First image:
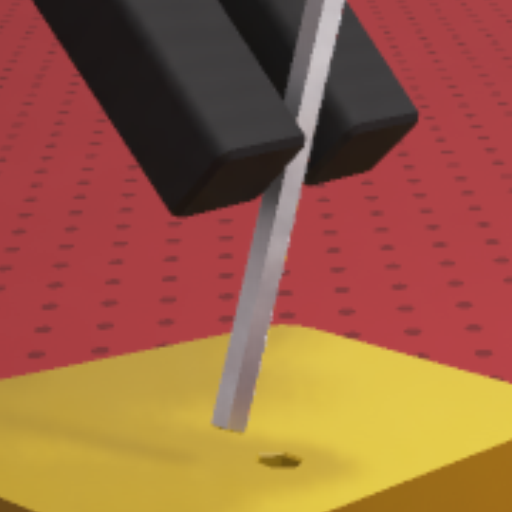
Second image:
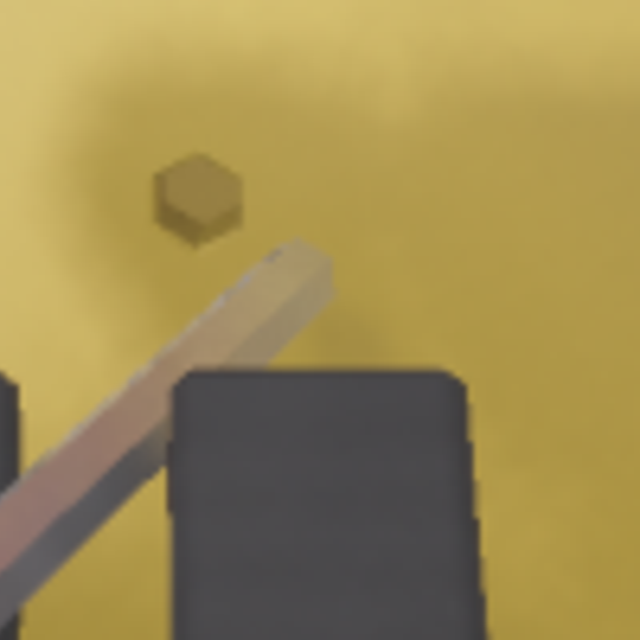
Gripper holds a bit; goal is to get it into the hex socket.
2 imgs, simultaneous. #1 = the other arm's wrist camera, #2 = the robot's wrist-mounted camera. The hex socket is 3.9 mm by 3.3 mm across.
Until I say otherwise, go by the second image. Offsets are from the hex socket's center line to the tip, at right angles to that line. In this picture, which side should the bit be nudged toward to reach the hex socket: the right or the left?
It should be nudged toward the left.
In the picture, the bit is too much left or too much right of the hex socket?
Too much right
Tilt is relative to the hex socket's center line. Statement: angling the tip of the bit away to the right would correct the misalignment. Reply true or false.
false
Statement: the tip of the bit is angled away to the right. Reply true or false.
true
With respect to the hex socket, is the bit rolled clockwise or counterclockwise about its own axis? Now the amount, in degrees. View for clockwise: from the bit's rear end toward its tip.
5.2° counterclockwise
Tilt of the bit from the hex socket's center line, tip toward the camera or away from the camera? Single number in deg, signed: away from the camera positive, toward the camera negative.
-3.0
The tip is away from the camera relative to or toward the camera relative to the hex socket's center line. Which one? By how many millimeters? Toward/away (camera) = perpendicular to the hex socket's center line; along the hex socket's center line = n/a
1 mm away
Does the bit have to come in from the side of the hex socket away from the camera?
Yes
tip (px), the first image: (228, 429)
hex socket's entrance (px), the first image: (278, 459)
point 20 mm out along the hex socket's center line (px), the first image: (295, 215)
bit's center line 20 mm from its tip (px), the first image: (285, 179)
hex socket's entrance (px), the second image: (197, 204)
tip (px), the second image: (301, 274)
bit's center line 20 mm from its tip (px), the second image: (124, 441)
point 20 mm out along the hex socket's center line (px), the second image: (155, 364)
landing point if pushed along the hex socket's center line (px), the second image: (304, 252)
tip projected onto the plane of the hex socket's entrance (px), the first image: (226, 465)
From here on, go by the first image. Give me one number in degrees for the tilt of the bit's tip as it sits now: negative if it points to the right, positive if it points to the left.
+9.6°
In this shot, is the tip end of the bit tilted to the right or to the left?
It's tilted to the left.
